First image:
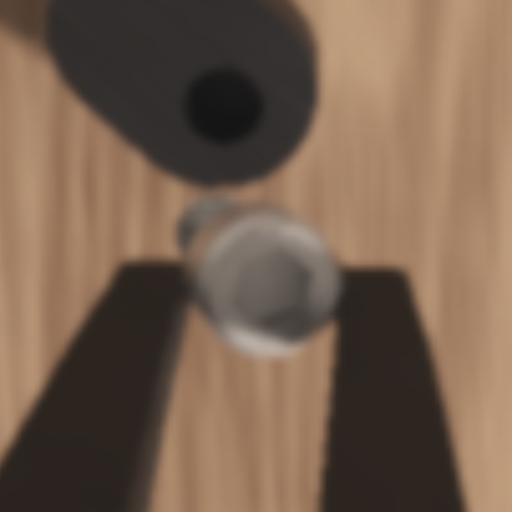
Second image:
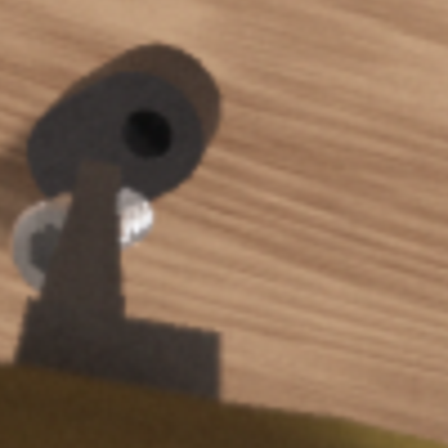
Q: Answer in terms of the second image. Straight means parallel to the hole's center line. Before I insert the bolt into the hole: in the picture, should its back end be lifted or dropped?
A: Dropped
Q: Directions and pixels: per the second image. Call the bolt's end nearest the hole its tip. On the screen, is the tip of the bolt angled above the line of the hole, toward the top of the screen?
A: No
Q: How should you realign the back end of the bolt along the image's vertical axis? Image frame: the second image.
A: Tilt it down
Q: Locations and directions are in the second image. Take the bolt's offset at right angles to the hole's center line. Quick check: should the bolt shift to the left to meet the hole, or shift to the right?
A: It should shift to the left.
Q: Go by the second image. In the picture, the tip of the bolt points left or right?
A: right
